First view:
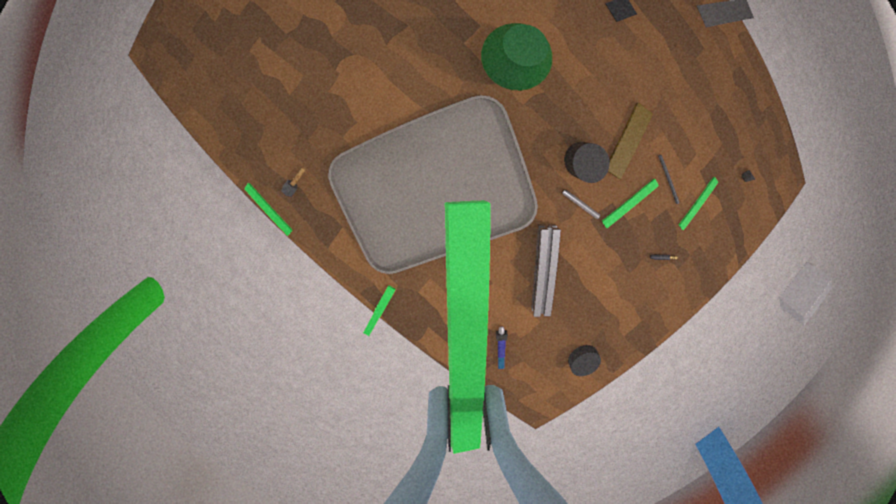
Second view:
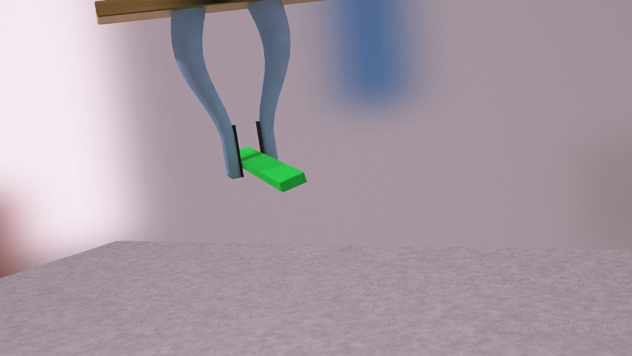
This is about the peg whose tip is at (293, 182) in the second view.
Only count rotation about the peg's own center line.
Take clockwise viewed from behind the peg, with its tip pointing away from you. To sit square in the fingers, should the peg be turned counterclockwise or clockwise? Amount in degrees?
12 deg counterclockwise

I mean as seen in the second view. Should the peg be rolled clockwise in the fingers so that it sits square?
Yes
